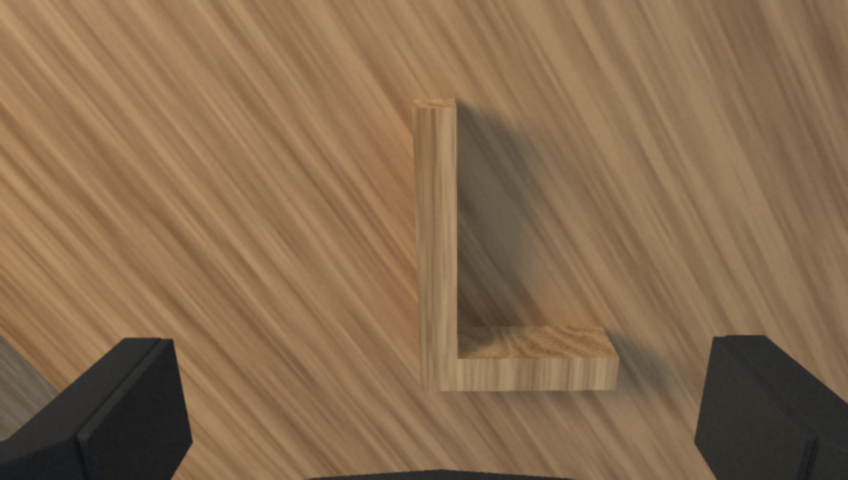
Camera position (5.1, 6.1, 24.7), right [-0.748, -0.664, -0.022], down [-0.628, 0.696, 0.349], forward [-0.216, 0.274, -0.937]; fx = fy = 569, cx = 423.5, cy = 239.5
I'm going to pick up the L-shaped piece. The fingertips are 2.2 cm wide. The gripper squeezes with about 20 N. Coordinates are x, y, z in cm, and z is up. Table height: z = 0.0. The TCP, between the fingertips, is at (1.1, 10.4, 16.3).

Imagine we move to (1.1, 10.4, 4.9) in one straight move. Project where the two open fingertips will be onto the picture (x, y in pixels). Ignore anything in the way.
(314, 203) and (563, 201)

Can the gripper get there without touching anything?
Yes.

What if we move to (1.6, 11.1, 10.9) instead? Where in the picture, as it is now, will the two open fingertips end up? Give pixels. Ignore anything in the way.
(241, 276) and (580, 274)
